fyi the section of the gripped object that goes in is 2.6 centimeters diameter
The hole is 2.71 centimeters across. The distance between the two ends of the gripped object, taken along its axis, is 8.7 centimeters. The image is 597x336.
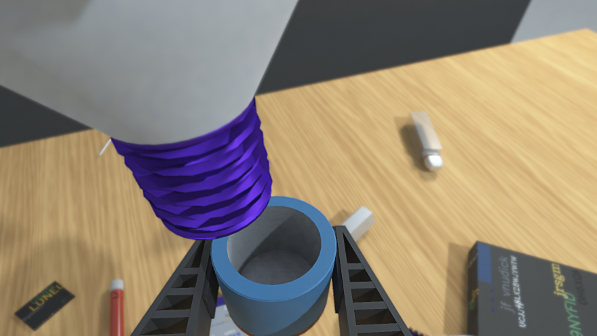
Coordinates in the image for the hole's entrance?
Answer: [274, 241]

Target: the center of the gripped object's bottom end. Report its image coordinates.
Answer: [216, 195]

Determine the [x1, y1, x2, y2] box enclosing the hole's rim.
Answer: [226, 206, 321, 284]

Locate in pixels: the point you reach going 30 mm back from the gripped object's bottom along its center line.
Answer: [169, 72]

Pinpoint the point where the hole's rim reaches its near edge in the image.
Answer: [283, 283]

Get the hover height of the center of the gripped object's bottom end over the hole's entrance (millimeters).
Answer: 24.6 mm

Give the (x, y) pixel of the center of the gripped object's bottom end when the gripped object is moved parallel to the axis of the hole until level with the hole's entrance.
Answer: [231, 254]

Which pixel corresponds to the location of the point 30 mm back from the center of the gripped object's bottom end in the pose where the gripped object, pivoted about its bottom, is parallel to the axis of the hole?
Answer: [187, 73]

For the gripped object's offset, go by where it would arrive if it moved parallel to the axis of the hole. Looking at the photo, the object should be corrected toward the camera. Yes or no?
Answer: No

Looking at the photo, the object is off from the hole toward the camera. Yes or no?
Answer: Yes

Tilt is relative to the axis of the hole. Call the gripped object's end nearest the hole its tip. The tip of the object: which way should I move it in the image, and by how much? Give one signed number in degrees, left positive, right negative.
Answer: 5°

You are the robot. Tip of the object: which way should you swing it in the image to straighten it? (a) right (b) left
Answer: b

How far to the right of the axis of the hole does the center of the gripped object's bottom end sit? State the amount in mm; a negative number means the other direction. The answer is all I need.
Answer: -12.5

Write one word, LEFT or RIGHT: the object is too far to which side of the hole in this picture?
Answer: LEFT

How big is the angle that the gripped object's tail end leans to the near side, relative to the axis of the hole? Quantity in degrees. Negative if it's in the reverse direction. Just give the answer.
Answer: -1
